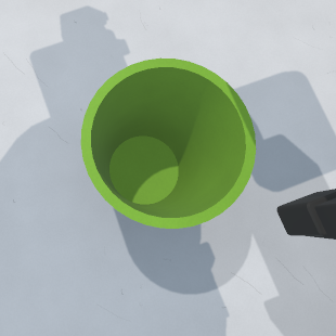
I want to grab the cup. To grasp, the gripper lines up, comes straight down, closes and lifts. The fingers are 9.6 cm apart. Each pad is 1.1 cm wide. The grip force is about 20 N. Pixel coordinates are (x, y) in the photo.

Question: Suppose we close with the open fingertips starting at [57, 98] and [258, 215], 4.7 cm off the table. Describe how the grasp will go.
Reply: It's held firmly, and lifts cleanly.
